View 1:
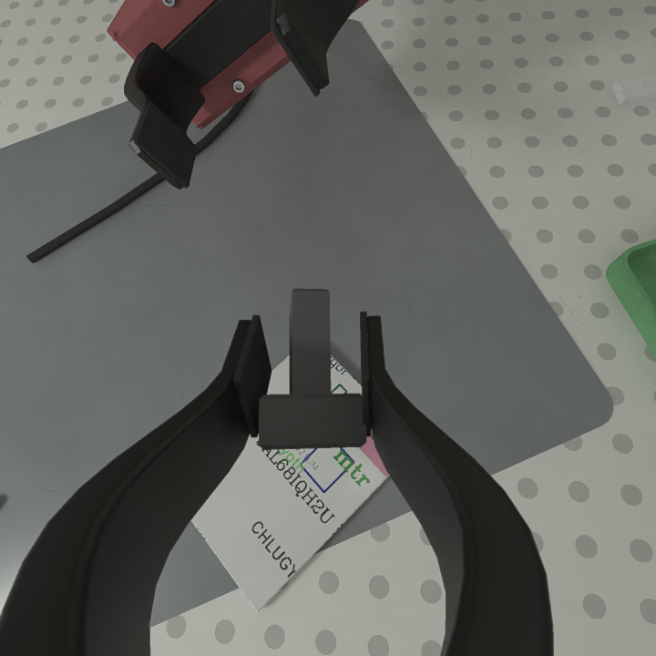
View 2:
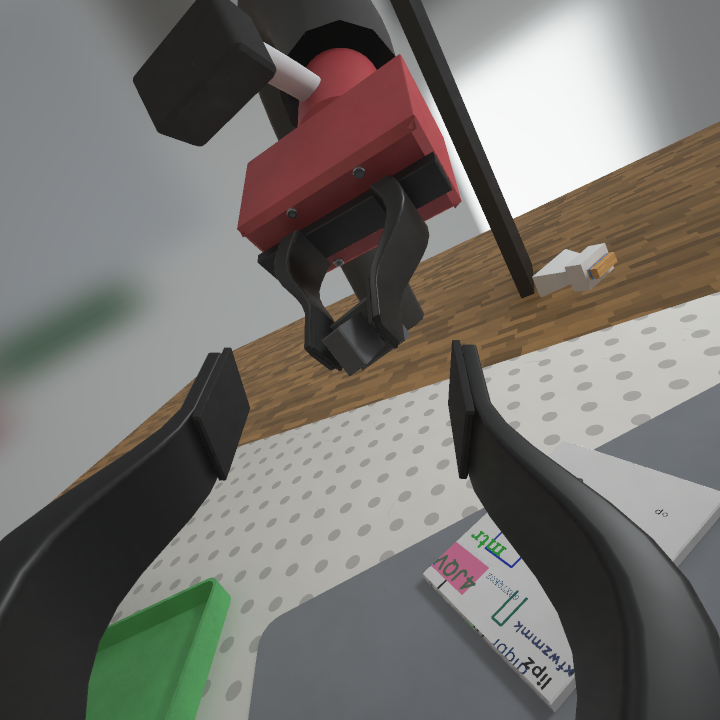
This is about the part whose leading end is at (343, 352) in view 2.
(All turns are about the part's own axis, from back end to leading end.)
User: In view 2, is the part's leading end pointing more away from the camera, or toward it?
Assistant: toward

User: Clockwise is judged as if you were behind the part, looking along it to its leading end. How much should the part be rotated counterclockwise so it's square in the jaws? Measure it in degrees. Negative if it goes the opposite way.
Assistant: 13

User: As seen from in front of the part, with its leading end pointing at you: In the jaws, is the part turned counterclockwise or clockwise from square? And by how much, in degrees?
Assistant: counterclockwise, 13°
